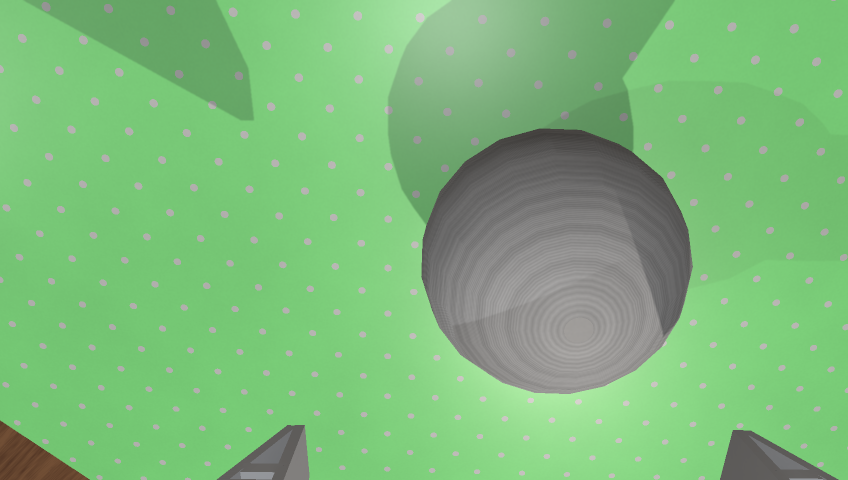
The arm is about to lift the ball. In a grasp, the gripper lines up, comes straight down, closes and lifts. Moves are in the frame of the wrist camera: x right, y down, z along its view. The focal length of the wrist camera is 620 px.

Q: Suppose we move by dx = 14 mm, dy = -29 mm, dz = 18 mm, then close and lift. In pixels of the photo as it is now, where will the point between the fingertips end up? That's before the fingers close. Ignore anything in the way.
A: (566, 300)

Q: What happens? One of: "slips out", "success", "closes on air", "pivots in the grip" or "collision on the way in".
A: slips out

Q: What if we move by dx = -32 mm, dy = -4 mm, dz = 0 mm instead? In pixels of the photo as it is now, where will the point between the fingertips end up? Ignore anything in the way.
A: (353, 431)

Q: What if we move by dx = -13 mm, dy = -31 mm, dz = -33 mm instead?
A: (462, 320)
